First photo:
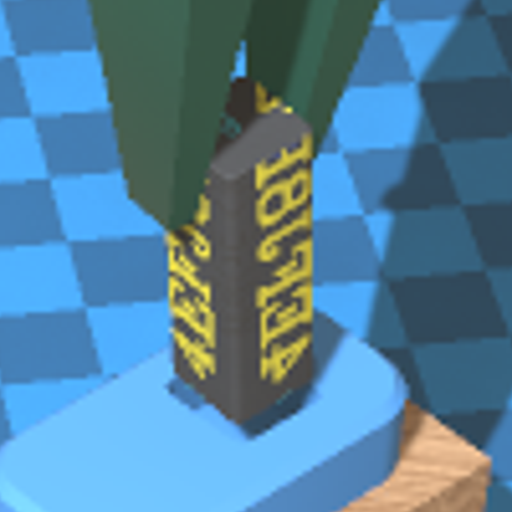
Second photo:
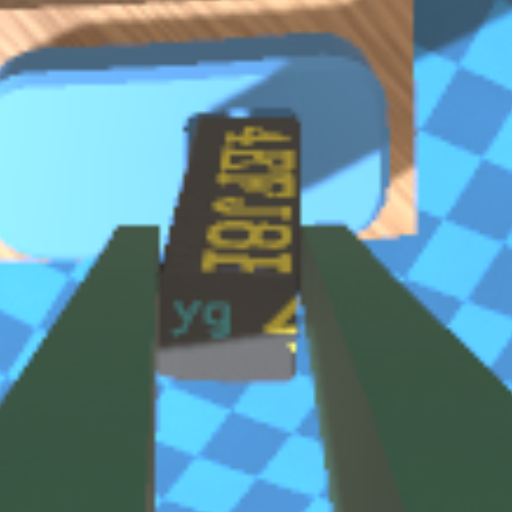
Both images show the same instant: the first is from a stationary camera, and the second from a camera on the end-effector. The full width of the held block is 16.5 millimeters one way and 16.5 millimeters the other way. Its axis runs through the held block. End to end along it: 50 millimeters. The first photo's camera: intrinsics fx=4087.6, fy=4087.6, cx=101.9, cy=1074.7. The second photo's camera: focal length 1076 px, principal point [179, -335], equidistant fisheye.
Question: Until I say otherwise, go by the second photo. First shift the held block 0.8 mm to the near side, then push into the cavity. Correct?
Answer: No. That move goes the wrong way. Swing the held block's rear end 6° right, pivoting on its tip. Turn it 4° counterclockwise, as seen from its rear end. Shift the held block 0.8 mm to the far side. Then guide it straight in.
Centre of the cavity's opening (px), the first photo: [243, 390]
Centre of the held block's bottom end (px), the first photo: [243, 373]
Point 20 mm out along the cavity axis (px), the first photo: [251, 290]
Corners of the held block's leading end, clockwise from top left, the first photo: [168, 370], [250, 320], [318, 377], [236, 428]
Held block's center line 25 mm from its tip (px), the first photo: [240, 254]
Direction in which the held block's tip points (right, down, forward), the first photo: [0.05, 0.58, 0.82]
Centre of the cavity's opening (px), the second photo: [243, 161]
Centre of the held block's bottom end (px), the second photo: [247, 162]
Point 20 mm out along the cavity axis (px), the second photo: [251, 214]
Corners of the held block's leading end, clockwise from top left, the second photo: [196, 114], [300, 117], [297, 208], [195, 205]
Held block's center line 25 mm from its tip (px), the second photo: [238, 233]
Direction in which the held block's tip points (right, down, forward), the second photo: [0.11, 0.04, 0.99]
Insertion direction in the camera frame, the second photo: [0.00, 0.05, 1.00]
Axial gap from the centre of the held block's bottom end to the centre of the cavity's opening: 2.6 mm
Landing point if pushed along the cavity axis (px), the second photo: [246, 156]
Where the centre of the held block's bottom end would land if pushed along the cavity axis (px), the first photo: [242, 386]
